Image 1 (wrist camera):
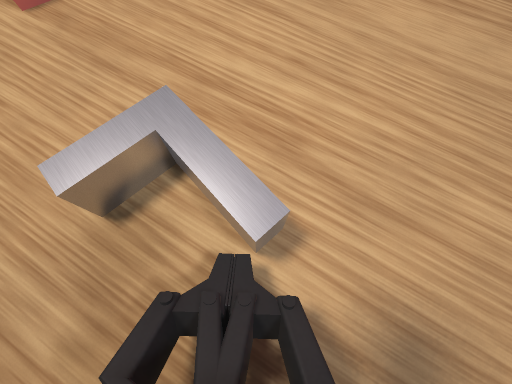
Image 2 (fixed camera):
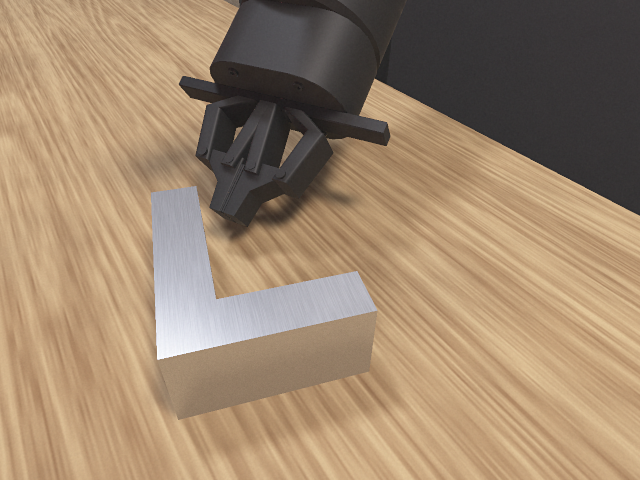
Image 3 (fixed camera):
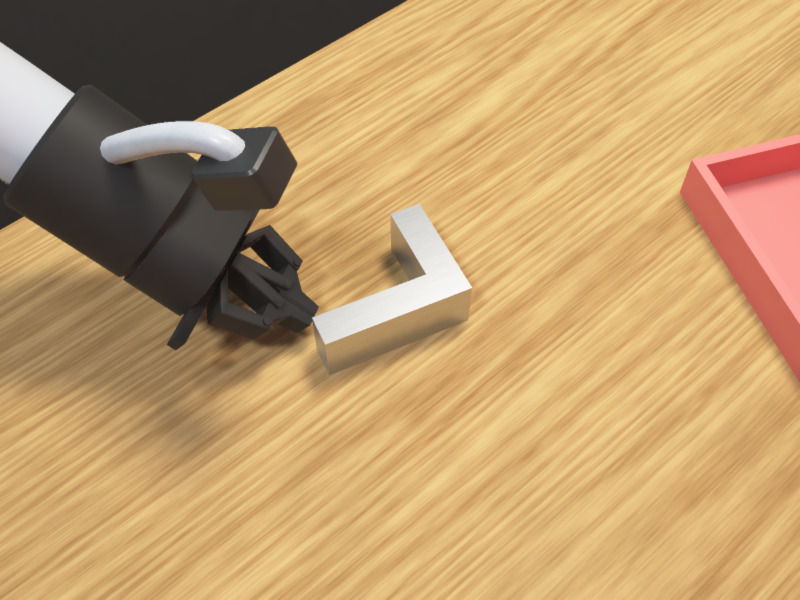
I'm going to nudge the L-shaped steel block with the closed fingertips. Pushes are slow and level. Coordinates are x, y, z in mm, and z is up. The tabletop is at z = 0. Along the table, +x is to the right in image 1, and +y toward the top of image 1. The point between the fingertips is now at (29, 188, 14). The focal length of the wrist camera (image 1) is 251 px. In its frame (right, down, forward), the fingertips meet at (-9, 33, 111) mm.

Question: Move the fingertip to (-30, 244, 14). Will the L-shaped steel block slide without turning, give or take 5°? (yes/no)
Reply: no
